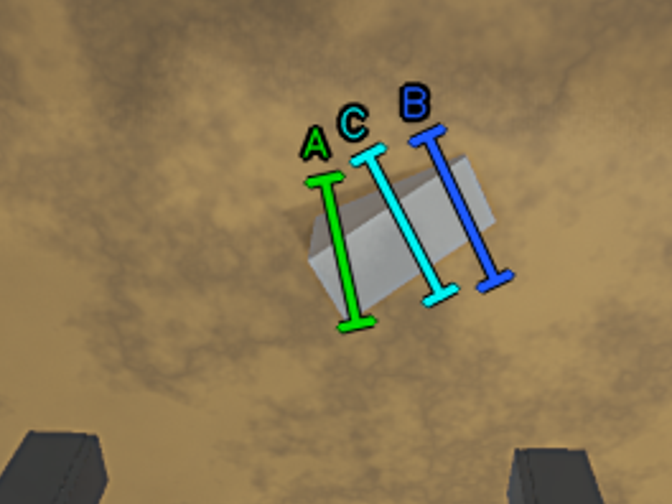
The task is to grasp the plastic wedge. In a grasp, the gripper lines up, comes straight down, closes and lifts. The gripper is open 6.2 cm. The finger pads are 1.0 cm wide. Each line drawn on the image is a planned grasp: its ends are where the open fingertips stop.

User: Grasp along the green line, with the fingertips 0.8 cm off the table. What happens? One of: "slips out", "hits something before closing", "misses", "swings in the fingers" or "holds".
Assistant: holds
